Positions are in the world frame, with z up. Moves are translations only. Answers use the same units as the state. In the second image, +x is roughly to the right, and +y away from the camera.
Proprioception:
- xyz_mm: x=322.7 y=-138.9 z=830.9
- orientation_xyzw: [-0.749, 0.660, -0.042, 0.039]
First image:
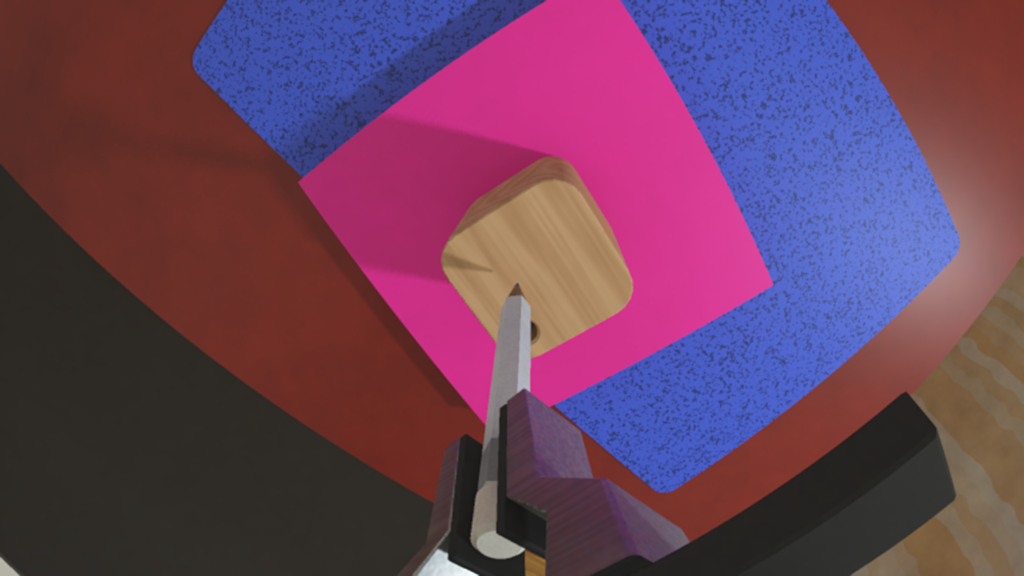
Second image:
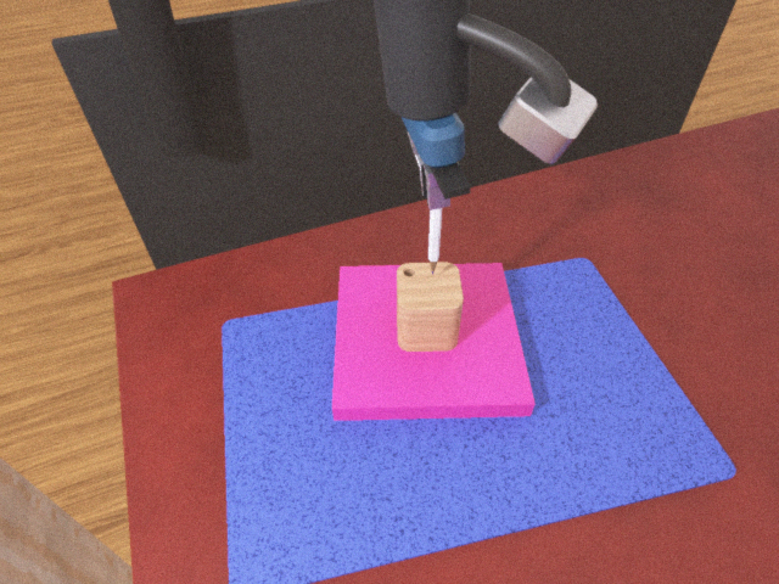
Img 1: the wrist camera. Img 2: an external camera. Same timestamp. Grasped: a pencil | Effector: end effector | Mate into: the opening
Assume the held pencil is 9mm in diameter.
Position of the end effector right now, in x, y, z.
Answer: x=322.7 y=-138.9 z=830.9
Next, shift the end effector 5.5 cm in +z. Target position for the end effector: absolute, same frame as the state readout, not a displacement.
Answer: x=322.7 y=-138.9 z=885.9
